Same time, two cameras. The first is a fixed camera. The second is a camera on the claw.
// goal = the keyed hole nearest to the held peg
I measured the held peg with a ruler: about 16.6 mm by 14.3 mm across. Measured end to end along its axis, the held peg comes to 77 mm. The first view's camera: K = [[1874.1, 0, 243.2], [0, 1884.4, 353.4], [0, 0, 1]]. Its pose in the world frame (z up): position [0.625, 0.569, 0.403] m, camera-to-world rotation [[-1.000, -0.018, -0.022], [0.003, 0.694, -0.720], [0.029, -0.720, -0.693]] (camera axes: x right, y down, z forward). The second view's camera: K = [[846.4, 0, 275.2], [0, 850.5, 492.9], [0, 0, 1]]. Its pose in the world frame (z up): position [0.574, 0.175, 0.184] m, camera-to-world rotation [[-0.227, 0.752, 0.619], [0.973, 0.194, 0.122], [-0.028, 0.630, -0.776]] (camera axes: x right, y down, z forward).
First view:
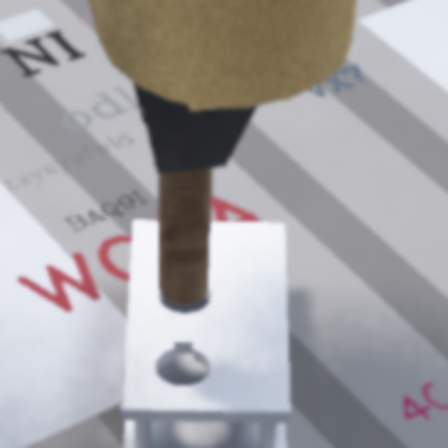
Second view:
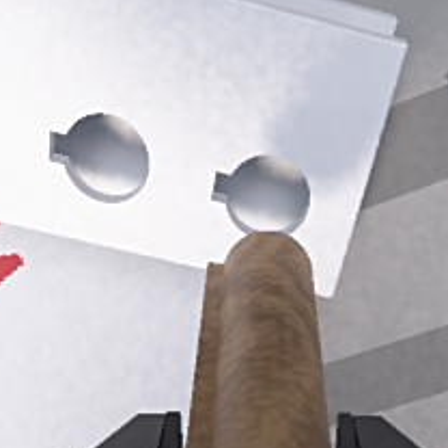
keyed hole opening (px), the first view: x=182, y=366
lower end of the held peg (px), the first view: x=183, y=286
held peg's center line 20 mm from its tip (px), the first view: x=184, y=232
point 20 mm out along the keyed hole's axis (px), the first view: x=183, y=315
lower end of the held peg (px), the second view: x=267, y=274
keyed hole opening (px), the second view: x=267, y=199
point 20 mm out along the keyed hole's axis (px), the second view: x=263, y=242
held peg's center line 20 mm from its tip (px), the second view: x=268, y=335
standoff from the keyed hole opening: 32.0 mm
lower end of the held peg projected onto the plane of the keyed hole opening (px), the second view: x=273, y=200
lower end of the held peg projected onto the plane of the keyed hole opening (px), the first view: x=182, y=369

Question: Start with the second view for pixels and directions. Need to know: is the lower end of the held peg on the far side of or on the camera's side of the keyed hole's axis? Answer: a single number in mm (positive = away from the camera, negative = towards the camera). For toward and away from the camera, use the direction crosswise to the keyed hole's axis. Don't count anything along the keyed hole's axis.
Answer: 0.1

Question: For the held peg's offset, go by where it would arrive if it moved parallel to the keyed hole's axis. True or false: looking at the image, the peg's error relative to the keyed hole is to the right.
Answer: True

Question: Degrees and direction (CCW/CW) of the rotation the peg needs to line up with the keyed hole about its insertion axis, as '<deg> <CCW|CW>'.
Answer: 12 CW

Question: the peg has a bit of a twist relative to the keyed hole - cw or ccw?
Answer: ccw

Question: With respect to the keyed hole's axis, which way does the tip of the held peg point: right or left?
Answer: left
